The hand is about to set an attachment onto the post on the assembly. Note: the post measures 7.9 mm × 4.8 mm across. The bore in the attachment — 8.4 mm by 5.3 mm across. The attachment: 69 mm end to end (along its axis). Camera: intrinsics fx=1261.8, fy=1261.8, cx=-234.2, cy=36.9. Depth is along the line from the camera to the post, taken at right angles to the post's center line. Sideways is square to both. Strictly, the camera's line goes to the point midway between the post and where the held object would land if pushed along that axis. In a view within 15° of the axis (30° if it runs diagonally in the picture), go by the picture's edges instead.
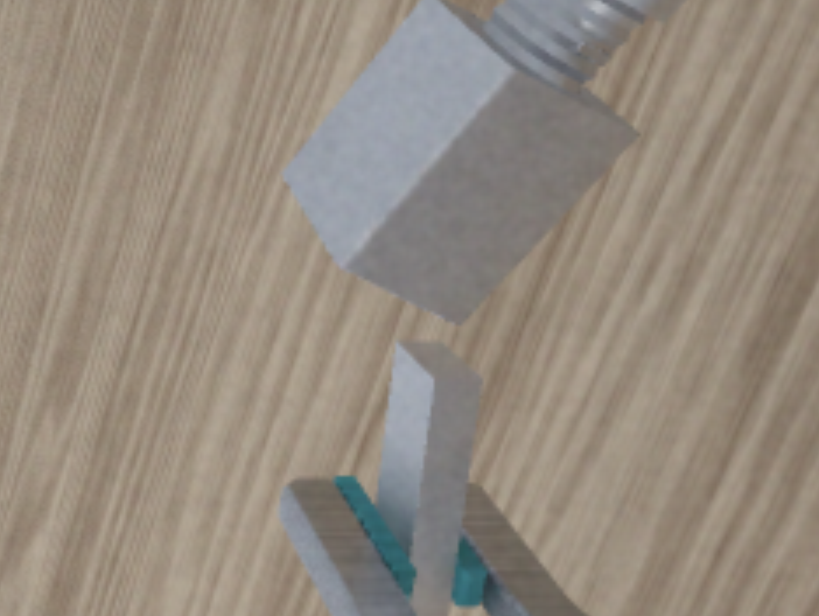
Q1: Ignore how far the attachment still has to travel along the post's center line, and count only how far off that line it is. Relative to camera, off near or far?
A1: Far
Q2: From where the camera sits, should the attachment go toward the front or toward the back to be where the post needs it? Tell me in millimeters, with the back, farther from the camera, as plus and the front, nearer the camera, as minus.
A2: -2.7 mm
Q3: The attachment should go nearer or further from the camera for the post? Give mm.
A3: Nearer, 2.7 mm.
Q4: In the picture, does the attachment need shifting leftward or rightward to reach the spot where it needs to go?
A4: It needs shifting rightward.
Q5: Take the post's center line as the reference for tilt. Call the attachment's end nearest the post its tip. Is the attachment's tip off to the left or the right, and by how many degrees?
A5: The left, 29°
